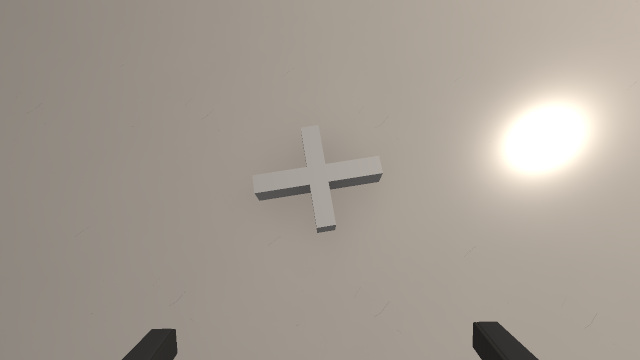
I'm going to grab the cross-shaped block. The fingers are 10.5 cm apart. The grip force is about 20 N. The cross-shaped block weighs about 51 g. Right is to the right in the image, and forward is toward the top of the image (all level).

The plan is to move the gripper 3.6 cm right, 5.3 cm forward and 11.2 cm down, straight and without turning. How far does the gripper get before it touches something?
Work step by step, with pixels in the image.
Path of the gripper's tip: [324, 337] to [376, 235]
Height above the table: 15.2 cm to 4.0 cm
Nothing is in the way.
Answer: All the way

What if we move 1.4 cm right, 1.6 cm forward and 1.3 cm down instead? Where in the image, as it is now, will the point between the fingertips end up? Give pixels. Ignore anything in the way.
[358, 291]

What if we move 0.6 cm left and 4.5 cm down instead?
[312, 327]

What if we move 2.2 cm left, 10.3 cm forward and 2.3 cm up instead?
[265, 51]

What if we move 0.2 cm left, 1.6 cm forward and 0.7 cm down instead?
[320, 289]

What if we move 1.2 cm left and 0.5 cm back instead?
[289, 353]

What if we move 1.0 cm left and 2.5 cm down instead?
[301, 331]

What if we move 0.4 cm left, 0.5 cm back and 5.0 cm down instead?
[315, 338]

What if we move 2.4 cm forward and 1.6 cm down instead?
[324, 270]
